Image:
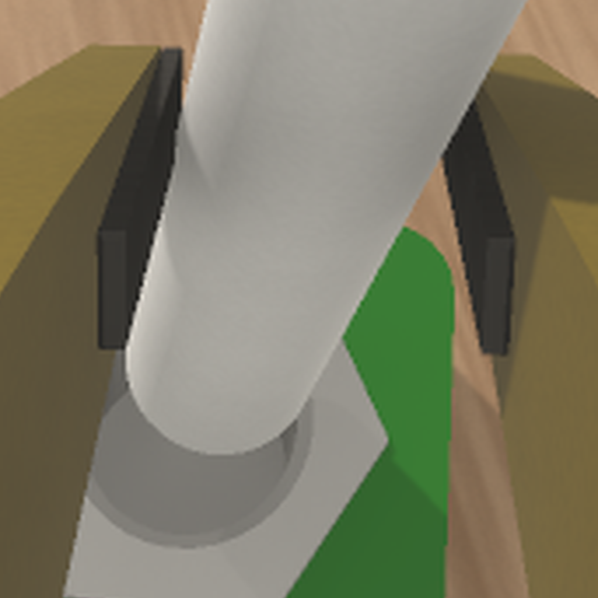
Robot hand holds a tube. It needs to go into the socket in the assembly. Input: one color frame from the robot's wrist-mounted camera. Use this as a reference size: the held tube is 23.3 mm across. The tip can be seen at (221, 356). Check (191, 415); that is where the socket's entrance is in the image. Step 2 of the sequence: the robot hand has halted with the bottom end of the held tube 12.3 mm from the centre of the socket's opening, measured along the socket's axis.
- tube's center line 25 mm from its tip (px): (254, 271)
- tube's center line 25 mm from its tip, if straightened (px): (232, 268)
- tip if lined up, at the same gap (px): (194, 380)
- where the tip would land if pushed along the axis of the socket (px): (217, 392)

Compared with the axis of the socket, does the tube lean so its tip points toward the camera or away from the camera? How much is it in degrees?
0°

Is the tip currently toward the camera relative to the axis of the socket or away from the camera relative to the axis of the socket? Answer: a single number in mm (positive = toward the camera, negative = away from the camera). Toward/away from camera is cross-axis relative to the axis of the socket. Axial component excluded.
-3.2

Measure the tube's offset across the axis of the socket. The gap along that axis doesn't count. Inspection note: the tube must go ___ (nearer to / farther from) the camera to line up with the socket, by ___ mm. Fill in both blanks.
Nearer to, 3.2 mm

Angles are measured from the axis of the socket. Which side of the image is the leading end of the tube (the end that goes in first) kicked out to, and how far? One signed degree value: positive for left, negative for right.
5°

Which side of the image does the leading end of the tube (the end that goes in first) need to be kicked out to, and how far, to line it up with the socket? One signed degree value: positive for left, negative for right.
-5°
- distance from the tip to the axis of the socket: 4.3 mm
